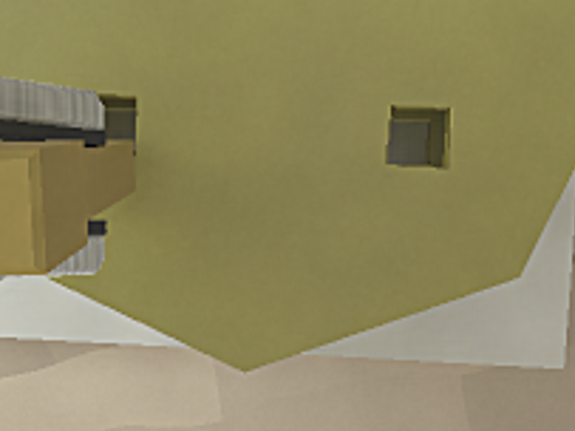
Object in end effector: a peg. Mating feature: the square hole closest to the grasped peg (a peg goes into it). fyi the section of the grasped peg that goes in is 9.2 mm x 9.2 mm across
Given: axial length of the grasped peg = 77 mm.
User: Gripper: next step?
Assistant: Swing the peg's back end 8° toward the top of the picture, pivoting on its tip. Roll it 3° clockwise, as seen from its back end. Shift the peg 1 mm to the left and 8 mm toward the top of the picture. Then guide it straight in.
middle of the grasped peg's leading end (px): (110, 165)
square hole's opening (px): (107, 124)
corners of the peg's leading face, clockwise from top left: (83, 140), (134, 139), (135, 190), (86, 191)
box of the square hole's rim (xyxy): [78, 94, 137, 154]
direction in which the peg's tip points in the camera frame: [0.09, -0.21, 0.97]
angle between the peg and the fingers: 38°
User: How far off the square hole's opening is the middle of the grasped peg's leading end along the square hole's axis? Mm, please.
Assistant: Unclear from nearly end-on: about 0 to 5 mm. A side view would help.
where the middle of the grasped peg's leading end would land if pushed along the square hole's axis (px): (110, 166)
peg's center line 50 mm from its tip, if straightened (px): (44, 137)
